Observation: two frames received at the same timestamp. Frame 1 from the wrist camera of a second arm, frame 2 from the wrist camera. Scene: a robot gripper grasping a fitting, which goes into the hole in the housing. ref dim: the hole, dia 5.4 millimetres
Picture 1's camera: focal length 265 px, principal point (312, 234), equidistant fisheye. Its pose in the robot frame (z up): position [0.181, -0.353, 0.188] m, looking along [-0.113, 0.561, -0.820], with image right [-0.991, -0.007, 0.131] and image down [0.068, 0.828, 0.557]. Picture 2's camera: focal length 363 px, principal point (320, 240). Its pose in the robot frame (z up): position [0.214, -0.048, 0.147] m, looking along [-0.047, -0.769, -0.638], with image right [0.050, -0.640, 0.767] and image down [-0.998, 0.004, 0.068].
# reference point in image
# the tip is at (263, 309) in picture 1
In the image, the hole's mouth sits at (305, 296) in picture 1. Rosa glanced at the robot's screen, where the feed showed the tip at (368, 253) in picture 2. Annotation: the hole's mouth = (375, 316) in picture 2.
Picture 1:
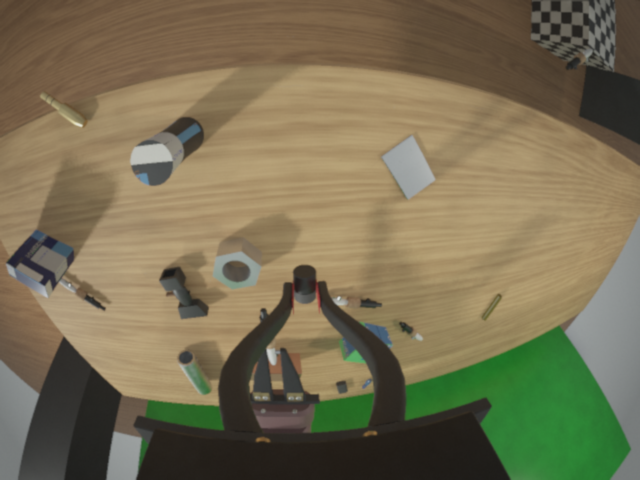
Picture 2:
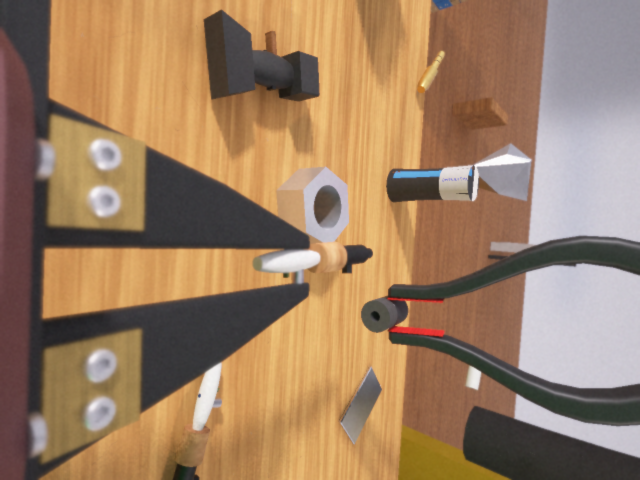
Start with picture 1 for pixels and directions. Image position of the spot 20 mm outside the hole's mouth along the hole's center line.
(305, 314)
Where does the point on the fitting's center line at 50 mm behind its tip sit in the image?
(270, 348)
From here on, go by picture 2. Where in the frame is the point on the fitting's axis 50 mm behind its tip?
(305, 259)
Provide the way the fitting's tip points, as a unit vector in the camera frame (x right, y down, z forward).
[0.57, -0.01, 0.82]
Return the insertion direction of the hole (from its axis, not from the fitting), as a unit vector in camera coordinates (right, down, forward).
[0.58, -0.01, 0.81]
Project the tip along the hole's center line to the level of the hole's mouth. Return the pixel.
(378, 252)
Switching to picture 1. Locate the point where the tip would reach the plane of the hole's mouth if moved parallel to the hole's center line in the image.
(261, 299)
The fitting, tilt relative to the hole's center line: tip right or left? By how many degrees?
0°
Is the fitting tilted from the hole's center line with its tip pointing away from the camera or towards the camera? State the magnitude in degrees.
away, 1°
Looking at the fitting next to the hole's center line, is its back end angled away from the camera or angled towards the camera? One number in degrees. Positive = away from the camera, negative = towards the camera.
-1
